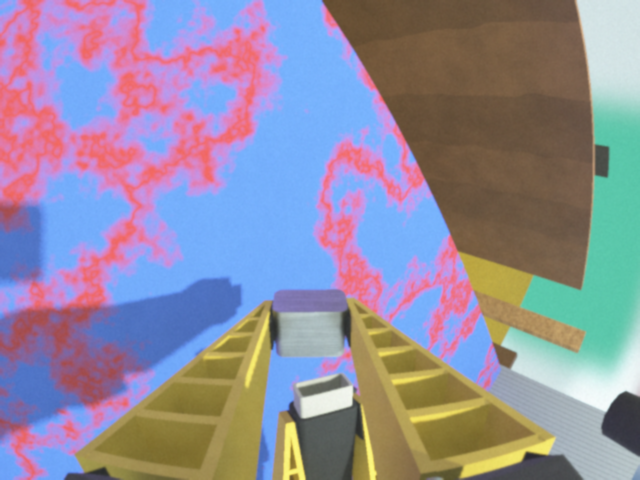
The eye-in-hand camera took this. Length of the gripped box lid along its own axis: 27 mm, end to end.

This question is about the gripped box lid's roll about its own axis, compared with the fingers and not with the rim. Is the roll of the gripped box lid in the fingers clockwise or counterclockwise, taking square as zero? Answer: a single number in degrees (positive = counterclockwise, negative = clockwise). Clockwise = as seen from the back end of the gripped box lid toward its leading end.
0
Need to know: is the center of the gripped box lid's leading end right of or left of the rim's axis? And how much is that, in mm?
5.7 mm left
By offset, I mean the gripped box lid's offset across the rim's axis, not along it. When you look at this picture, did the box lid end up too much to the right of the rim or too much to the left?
left
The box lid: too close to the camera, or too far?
Too far
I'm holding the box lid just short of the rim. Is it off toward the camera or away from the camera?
It's off away from the camera.
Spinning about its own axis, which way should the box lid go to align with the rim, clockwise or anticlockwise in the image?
It should go anticlockwise.
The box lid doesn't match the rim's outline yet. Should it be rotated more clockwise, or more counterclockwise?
It should be rotated more counterclockwise.
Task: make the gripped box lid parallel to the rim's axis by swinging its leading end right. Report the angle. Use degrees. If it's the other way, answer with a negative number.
1
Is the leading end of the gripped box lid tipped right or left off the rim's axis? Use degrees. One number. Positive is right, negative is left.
-1
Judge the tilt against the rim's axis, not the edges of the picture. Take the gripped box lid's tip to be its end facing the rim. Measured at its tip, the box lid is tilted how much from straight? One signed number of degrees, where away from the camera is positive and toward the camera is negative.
+12°
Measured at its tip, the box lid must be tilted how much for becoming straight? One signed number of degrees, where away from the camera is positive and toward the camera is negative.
-12°
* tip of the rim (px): (322, 384)
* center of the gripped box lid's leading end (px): (310, 345)
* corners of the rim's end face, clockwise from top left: (291, 383), (343, 371), (354, 385), (299, 399)
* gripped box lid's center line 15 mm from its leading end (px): (309, 321)
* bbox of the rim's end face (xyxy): [291, 371, 354, 399]
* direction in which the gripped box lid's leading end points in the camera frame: [-0.01, 0.91, 0.41]
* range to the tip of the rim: 16.8 cm
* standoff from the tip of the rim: 18.2 mm
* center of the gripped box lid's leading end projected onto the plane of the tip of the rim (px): (310, 375)
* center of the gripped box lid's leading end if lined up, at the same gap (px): (322, 353)
